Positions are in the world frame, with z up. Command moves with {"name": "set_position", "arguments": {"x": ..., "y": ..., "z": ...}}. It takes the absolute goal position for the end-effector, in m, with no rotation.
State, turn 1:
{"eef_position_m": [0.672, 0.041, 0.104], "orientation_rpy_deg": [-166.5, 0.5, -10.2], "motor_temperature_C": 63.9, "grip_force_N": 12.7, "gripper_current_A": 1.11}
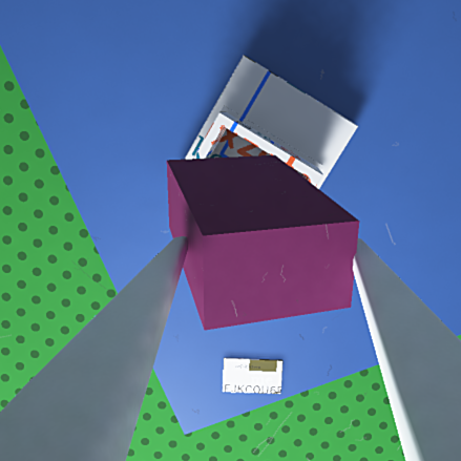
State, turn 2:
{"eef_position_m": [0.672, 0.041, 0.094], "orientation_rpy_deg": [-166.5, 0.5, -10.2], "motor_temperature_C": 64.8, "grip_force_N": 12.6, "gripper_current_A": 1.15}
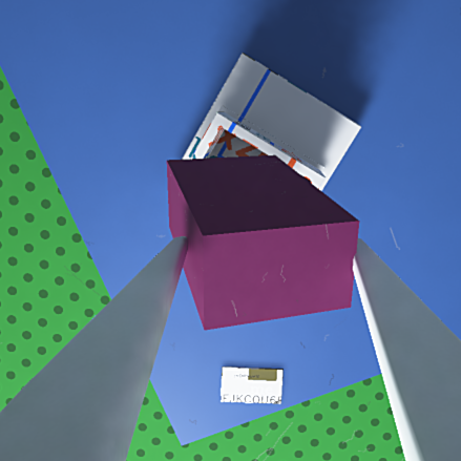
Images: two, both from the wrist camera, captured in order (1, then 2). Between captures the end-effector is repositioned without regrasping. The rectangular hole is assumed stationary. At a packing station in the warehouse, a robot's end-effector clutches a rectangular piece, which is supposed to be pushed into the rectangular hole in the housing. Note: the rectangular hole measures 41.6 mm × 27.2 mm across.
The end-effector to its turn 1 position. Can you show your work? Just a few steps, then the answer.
Now at [0.672, 0.041, 0.094]
Move by [0.000, 0.000, 0.010]
x: 0.672 + 0.000 = 0.672
y: 0.041 + 0.000 = 0.041
z: 0.094 + 0.010 = 0.104
So: {"name": "set_position", "arguments": {"x": 0.672, "y": 0.041, "z": 0.104}}
